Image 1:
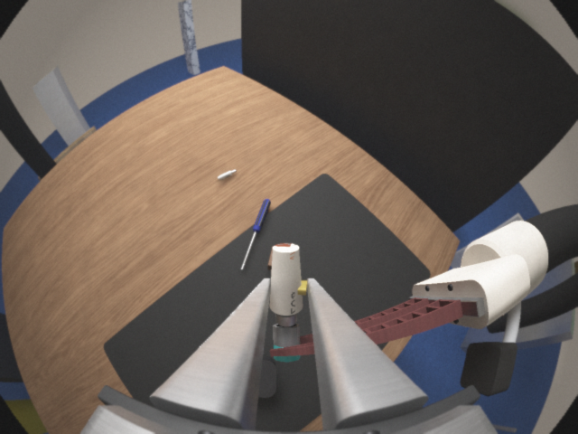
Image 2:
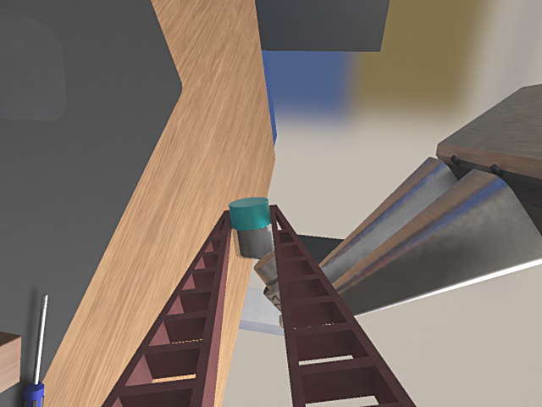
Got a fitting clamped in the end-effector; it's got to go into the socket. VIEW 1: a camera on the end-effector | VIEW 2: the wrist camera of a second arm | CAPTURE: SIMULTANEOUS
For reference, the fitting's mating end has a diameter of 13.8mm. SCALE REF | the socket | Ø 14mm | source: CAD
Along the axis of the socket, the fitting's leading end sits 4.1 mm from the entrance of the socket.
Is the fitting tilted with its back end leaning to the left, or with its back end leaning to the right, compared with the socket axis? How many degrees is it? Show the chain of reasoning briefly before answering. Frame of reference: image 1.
Tip at (286, 320)
50 mm back along its center line: (285, 250)
If it were straight, that would be at (285, 246)
The difference has a component of 0.5 px to the right
At about 1.62 px/mm, that's 0.5 / 1.62 = 0.3 mm
Its back end leans asin(0.3 / 50) = 0° that way
So: 0°

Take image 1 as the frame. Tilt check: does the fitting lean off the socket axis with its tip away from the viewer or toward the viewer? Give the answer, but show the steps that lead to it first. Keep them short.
If it were straight, the fitting would be seen about 81° from end-on
It's seen about 50° from end-on
Its back end leans 81 - 50 = 31° toward the viewer, so its tip points away from the viewer
So: Away

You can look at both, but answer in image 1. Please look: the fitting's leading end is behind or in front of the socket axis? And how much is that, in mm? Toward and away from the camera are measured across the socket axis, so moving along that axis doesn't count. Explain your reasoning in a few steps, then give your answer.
Image 1: tip at (286, 320), socket at (286, 325)
Image 2: tip at (264, 259), socket at (255, 251)
Let g be the gap along the axis, d the offset away from image 1's camera, and s the offset to the right in image 1
s ≈ 0.0 mm
In image 1 it looks 3.3 mm out along the axis: 0.98 g + 0.18 d = 3.3
In image 2 it looks 4.0 mm across the axis (right is positive): -0.98 d - 0.21 s = 4.0
Solving: g = 4.1 mm, d = -4.1 mm
So: In front, 4.1 mm

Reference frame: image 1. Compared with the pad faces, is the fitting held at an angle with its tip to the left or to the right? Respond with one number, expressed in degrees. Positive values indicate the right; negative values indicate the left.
0
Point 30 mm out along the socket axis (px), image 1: (285, 282)
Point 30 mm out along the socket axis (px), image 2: (262, 309)
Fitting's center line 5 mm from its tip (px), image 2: (271, 267)
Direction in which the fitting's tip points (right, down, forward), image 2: [-0.60, -0.79, -0.13]
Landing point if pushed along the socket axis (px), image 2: (263, 251)
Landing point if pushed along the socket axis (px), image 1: (286, 326)

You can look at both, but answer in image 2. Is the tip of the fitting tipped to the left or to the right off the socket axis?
Left

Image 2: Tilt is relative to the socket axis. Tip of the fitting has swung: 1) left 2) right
1

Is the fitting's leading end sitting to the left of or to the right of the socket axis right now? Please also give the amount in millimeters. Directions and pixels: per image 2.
Right, 4.0 mm

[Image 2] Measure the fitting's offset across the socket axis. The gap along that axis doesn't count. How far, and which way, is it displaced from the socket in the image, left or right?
4.0 mm right
